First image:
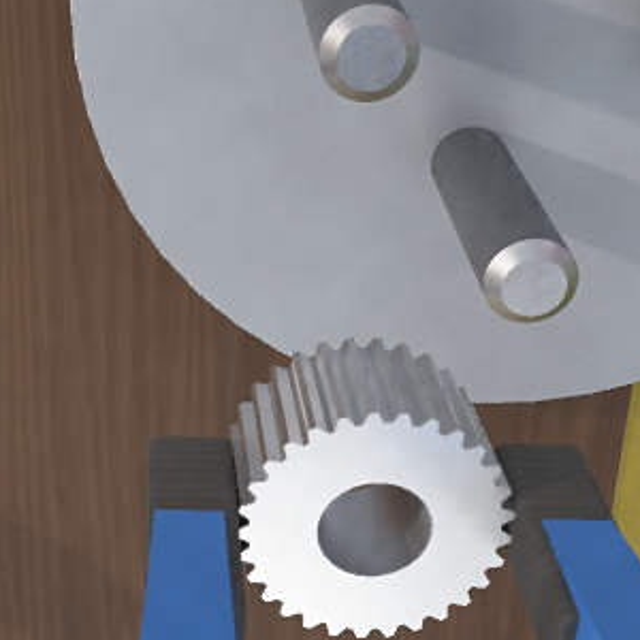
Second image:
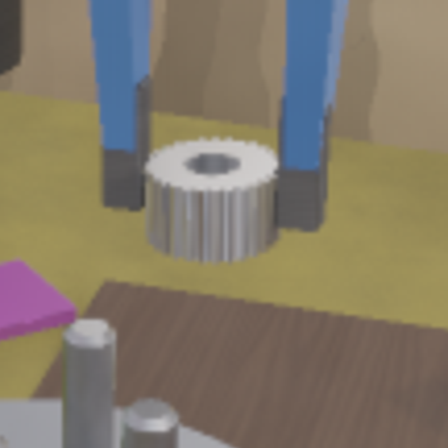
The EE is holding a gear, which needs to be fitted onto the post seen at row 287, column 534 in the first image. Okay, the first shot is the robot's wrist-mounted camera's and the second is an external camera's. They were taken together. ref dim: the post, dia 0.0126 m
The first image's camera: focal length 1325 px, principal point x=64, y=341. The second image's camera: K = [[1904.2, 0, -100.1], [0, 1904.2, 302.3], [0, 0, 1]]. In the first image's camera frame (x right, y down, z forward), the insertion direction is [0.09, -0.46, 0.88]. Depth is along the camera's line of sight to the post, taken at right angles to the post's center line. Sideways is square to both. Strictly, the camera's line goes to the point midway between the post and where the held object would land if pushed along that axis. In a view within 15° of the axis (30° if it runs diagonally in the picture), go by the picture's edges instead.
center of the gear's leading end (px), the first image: x=351, y=447
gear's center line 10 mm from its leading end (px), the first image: x=363, y=492
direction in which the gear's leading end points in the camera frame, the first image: [0.04, -0.46, 0.89]
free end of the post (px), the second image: x=89, y=326
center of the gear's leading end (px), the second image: x=212, y=234
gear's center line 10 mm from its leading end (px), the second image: x=212, y=195
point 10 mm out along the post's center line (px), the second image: x=90, y=289
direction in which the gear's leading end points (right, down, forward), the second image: [0.08, 0.89, 0.45]
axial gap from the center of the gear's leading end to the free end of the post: 23 mm
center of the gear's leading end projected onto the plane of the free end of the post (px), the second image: x=208, y=322
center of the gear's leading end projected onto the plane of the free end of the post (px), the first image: x=334, y=358
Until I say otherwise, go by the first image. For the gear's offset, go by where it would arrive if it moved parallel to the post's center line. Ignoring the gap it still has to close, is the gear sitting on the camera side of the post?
No
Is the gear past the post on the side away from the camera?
Yes
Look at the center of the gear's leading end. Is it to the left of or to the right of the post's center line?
left
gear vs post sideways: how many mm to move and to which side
28 mm, right
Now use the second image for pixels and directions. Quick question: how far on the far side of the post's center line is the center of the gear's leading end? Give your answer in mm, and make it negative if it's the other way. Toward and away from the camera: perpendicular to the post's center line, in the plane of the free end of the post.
4
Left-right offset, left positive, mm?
-28 mm
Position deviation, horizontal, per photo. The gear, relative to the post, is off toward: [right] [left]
Right
